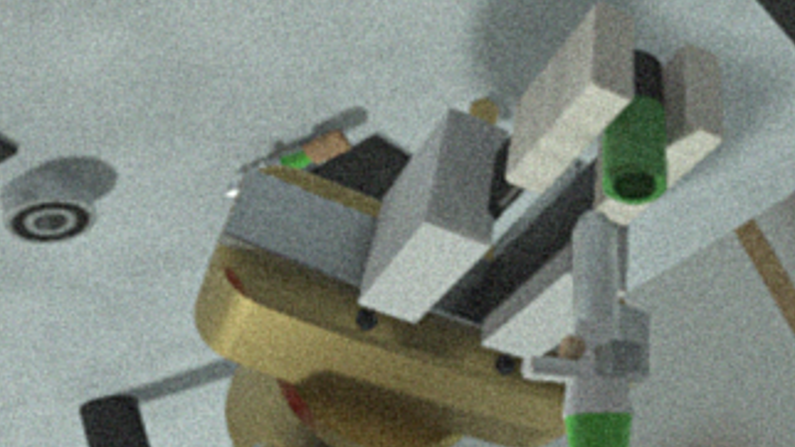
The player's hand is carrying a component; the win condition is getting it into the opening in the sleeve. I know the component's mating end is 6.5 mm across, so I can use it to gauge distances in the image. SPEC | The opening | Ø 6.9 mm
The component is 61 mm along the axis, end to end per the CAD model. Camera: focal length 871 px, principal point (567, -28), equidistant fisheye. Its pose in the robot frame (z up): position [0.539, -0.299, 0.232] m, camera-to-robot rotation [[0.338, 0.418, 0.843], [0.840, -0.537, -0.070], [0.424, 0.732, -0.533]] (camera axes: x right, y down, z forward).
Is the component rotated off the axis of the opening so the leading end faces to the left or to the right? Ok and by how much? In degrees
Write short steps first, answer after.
Leading end at (594, 215)
30 mm back along its center line: (598, 415)
If it were straight, that would be at (587, 398)
The difference has a component of 10.4 px to the right
At about 7.63 px/mm, that's 10.4 / 7.63 = 1.4 mm
Its rear end leans asin(1.4 / 30) = 3° that way, so its leading end points to the left
So: 3° left

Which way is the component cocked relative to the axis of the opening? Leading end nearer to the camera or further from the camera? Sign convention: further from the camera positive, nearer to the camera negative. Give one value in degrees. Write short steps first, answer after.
If it were straight, the component would be seen about 53° from end-on
It's seen about 69° from end-on
Its rear end leans 69 - 53 = 16° further from the camera, so its leading end points nearer to the camera
So: -16

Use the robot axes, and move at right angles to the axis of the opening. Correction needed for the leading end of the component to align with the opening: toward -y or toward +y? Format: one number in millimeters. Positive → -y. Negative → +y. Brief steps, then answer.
Move to the right ≈ 6.1 mm, along [0.29, 0.84, 0.45]
Move further from the camera ≈ -0.1 mm, along [0.85, -0.44, 0.27]
y: 6.1 × 0.84 + -0.1 × -0.44 = 5.2 mm
So: -5.2

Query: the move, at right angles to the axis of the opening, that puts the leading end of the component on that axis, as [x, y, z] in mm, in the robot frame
[1.7, 5.2, 2.8]

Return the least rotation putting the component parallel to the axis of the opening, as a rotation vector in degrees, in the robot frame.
[-2, -15, -7]

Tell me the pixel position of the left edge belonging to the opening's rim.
(612, 186)

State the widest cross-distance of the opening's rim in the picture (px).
45

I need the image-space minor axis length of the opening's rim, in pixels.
28

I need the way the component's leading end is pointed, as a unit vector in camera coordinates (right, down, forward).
[-0.01, -0.80, 0.60]

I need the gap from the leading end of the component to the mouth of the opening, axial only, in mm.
5.5

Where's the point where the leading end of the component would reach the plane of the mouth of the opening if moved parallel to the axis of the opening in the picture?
(594, 186)
